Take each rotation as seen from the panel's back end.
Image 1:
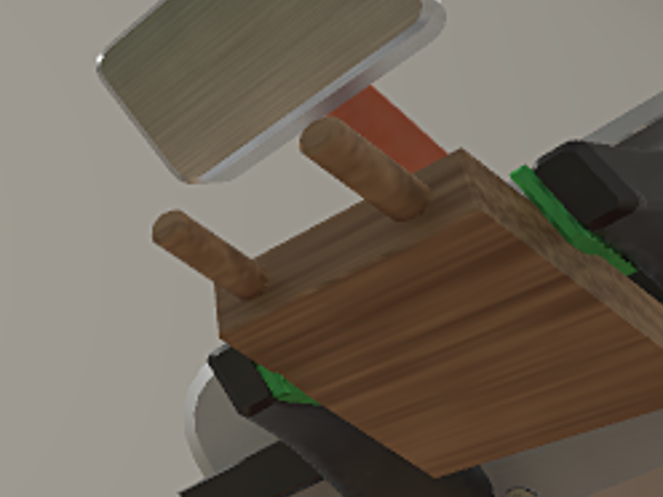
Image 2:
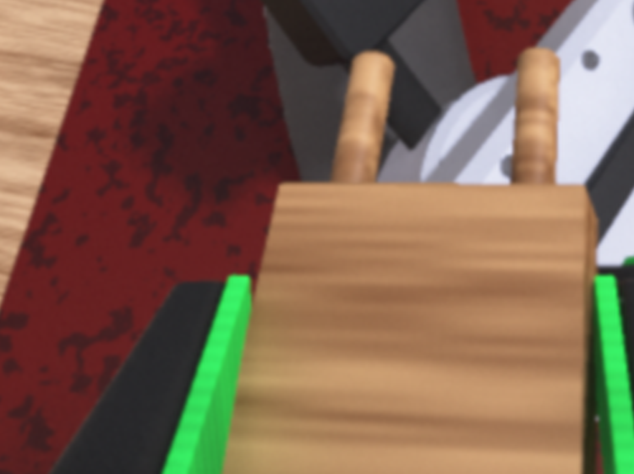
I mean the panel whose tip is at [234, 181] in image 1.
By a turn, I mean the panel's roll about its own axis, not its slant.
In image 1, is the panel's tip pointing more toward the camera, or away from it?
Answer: Toward
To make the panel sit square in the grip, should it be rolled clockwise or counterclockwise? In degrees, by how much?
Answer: Clockwise, 11°
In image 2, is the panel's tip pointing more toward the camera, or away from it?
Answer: Away
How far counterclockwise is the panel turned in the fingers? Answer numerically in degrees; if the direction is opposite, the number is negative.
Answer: +11
